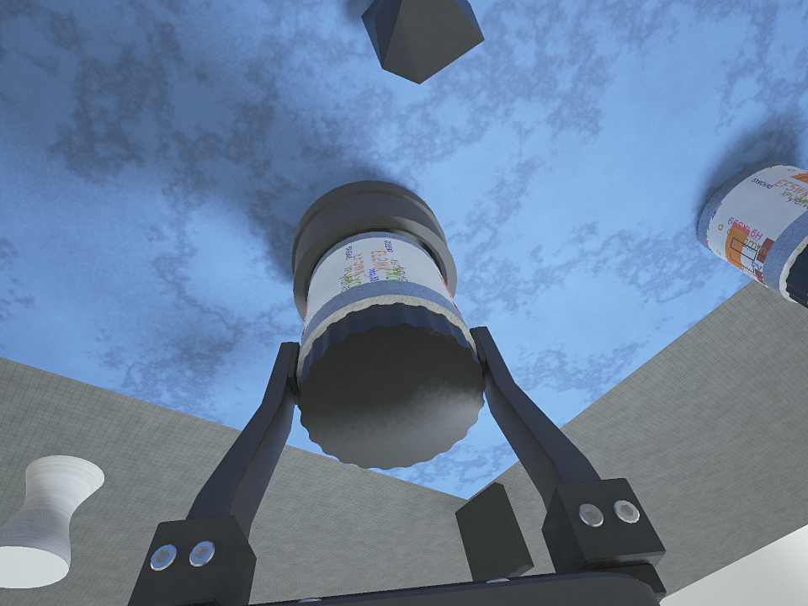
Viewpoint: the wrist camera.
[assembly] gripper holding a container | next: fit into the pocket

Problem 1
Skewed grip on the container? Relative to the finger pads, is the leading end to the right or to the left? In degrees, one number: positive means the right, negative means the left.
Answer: -3
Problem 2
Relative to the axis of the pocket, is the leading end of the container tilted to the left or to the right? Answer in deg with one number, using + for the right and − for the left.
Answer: 1
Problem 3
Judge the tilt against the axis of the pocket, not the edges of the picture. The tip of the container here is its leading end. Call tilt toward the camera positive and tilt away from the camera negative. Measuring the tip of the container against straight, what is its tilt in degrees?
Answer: -7°
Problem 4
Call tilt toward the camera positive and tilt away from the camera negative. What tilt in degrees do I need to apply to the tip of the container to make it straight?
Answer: +7°
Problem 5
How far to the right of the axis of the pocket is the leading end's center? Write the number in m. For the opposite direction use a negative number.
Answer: -0.001
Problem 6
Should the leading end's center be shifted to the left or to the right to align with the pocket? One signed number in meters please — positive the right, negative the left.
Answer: 0.001
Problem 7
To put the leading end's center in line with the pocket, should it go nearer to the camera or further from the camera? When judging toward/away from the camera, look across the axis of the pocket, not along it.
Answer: further
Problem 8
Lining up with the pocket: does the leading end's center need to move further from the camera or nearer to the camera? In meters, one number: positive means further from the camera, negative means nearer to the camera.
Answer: 0.008
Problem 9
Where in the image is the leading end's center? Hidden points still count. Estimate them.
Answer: (376, 293)
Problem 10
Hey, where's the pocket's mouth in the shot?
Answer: (377, 291)
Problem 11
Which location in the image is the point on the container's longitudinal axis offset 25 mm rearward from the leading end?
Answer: (380, 321)
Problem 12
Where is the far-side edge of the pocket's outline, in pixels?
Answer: (387, 341)
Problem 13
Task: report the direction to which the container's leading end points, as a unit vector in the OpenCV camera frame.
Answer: [-0.12, -0.46, 0.88]
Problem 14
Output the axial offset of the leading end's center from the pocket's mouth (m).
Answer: 0.013
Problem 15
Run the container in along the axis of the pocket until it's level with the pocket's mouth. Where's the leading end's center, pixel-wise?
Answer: (373, 278)
